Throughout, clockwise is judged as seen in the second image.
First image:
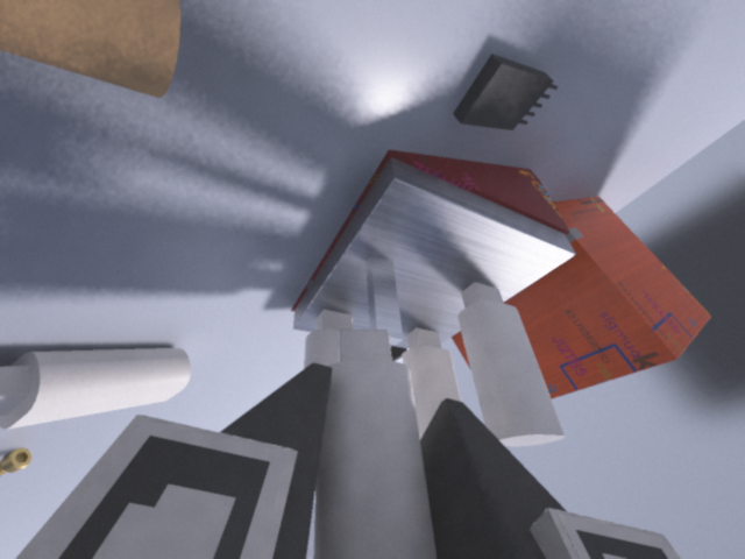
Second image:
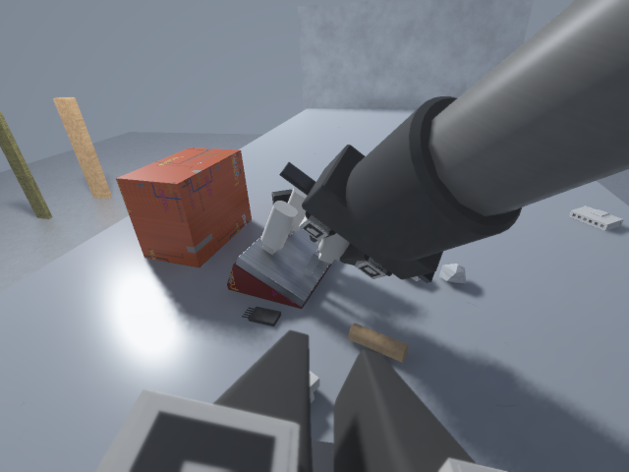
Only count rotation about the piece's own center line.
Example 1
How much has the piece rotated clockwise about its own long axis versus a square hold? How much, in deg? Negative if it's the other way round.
-8.7
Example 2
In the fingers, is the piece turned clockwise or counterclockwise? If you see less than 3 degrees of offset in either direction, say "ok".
Counterclockwise
